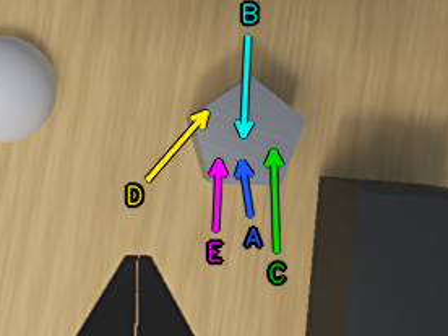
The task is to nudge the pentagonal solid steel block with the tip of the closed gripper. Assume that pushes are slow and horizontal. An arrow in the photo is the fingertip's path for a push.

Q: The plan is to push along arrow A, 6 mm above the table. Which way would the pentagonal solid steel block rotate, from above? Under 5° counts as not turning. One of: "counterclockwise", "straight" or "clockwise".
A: straight
